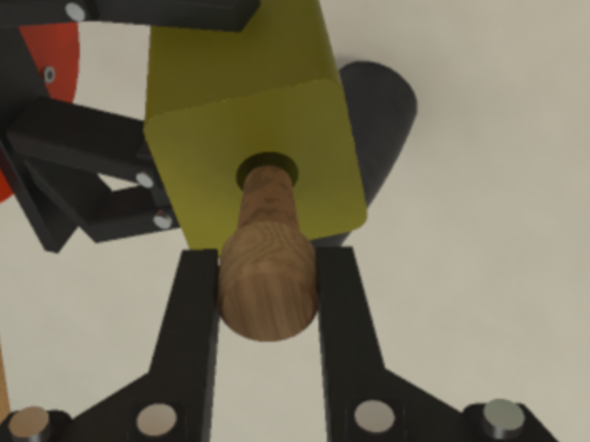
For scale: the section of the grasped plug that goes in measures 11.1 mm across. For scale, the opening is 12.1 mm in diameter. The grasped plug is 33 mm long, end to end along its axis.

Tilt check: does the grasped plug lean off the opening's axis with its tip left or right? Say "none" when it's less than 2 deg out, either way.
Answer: Right

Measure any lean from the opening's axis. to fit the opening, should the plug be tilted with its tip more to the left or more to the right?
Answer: left

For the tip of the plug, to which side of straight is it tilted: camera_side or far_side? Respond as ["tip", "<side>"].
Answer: ["tip", "far_side"]

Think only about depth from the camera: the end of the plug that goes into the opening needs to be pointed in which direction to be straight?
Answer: Toward the camera

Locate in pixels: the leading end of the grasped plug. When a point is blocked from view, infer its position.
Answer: [268, 185]

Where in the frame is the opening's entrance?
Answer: [267, 175]

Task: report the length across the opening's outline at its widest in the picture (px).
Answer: 63 px

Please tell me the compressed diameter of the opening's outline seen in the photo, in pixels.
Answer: 47 px

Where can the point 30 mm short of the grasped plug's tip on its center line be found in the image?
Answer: [267, 294]

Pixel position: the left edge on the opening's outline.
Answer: [235, 179]

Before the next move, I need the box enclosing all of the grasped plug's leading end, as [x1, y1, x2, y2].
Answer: [244, 165, 291, 204]

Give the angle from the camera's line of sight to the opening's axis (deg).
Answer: 42.4 deg

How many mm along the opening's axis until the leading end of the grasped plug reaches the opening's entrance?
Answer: 2.9 mm

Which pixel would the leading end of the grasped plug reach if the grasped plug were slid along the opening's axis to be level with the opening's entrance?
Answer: [266, 175]

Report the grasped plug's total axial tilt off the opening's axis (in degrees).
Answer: 10.5 deg
